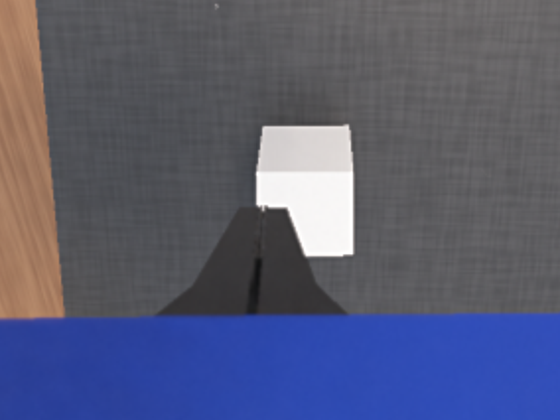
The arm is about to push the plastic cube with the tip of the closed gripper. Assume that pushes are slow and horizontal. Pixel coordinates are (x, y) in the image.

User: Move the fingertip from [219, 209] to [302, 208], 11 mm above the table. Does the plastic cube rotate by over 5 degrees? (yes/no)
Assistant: yes

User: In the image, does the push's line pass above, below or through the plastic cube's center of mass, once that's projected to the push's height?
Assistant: Below it

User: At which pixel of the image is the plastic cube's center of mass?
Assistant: [306, 188]
